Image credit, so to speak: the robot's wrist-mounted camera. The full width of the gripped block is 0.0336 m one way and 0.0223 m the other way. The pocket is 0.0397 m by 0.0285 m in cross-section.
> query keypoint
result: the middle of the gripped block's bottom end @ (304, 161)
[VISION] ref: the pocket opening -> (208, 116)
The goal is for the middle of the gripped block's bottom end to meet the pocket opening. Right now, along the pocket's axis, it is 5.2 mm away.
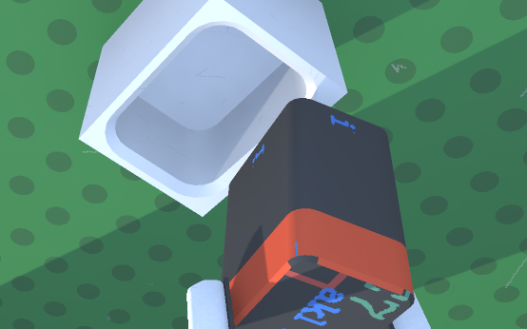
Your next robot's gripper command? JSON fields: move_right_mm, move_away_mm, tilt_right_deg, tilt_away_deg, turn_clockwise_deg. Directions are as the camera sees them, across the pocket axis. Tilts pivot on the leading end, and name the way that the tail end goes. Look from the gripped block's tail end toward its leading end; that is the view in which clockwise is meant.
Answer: {"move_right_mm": -19.6, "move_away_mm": -9.8, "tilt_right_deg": 5, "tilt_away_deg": -6, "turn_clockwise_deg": 16}
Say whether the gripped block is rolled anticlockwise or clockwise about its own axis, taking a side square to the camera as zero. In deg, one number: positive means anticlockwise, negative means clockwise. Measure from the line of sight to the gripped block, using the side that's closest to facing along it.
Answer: -30
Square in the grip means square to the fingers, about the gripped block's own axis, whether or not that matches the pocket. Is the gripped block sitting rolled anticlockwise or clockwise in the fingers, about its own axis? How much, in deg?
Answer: 21 degrees clockwise
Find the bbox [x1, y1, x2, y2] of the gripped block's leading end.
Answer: [228, 94, 389, 219]
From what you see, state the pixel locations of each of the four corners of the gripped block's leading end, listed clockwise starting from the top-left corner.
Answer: (296, 94), (389, 131), (310, 219), (228, 188)
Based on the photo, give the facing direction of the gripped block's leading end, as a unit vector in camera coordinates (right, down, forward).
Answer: [0.14, -0.61, 0.78]
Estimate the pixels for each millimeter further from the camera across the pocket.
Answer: 3.7
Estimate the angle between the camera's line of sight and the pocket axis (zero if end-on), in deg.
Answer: 37
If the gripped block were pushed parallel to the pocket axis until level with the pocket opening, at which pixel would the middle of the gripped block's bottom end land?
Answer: (301, 145)
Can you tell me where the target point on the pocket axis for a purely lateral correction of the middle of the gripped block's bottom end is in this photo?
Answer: (207, 131)
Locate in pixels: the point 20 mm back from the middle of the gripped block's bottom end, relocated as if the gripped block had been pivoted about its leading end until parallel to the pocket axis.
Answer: (315, 230)
